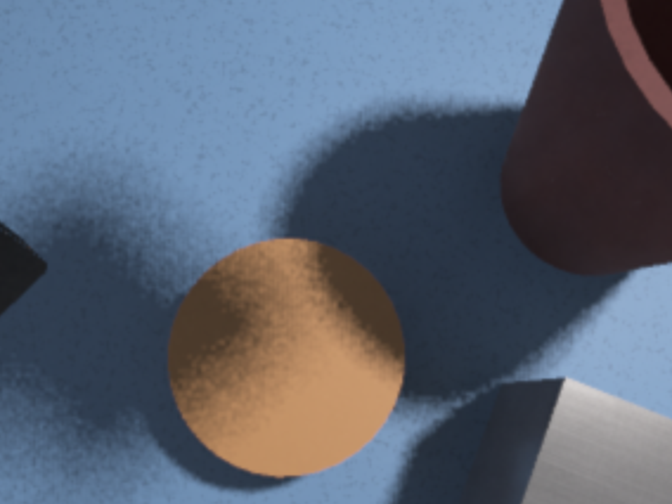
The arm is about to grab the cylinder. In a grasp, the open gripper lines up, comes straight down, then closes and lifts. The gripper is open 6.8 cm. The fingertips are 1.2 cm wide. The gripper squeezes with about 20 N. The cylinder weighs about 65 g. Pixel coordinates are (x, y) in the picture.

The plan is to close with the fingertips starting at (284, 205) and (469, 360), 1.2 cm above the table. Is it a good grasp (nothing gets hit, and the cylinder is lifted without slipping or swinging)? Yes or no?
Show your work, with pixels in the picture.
Way in: clear.
The fingers overlap it by 1.2 cm from their tips.
They only catch its edge, so the first finger pushes it aside.
Answer: No
